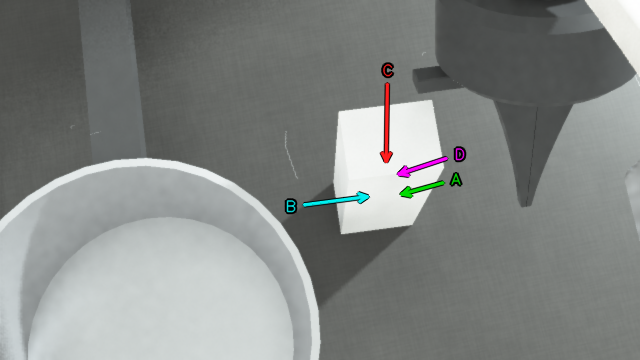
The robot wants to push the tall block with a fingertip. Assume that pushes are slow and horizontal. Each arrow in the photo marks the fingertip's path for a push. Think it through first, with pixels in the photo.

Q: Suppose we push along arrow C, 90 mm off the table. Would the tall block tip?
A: Center of mass: (380, 175)
Path: (387, 84) to (386, 161)
The push is 90 mm up, and the edge of the base is 15 mm past the center of mass.
Tipping takes table friction over about 0.2, and most tables have more.
Answer: Yes
